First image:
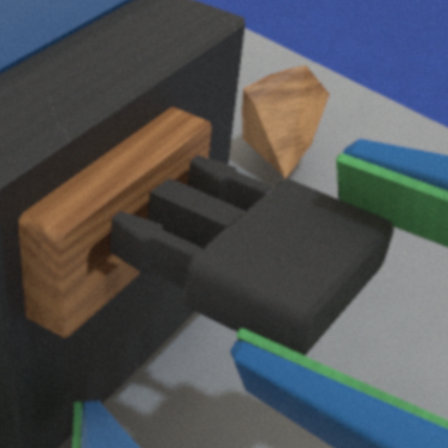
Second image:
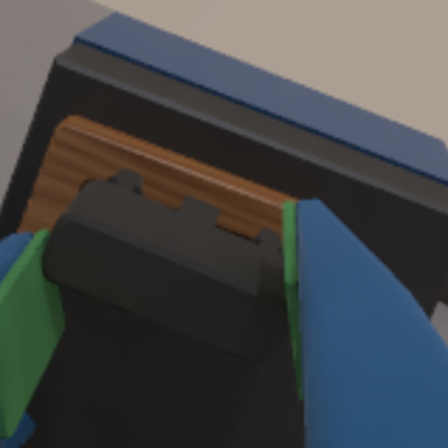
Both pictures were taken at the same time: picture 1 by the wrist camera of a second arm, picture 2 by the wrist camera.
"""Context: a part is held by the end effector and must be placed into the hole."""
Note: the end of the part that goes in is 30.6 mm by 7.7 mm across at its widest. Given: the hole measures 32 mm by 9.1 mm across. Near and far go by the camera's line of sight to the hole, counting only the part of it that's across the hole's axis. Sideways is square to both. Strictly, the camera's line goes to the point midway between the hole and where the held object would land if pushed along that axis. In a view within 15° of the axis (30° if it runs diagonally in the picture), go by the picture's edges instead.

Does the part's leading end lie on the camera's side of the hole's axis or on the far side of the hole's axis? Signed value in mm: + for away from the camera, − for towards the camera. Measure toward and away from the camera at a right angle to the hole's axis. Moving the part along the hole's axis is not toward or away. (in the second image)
-4
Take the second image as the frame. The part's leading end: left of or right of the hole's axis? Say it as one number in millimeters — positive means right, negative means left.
3
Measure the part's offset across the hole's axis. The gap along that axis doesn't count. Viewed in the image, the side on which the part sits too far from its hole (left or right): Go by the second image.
Right
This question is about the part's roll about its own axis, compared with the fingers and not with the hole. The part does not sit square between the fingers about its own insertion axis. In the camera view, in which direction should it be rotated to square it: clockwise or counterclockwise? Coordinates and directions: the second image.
Counterclockwise
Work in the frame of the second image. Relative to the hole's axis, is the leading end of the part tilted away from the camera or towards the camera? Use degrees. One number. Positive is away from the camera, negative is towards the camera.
0
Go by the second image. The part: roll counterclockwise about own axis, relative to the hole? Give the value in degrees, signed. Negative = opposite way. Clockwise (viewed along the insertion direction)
-2
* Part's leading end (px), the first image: [156, 202]
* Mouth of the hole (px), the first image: [141, 227]
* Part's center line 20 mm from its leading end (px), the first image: [251, 245]
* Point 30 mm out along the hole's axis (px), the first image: [284, 293]
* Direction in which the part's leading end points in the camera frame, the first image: [-0.83, -0.44, 0.33]
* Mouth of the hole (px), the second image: [167, 234]
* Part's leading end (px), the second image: [194, 221]
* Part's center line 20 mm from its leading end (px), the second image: [181, 254]
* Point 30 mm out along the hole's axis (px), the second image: [144, 288]
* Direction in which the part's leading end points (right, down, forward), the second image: [-0.08, -0.22, 0.97]
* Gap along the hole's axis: 1 mm
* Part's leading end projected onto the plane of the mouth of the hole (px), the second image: [195, 220]
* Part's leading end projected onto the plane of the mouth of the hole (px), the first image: [152, 200]
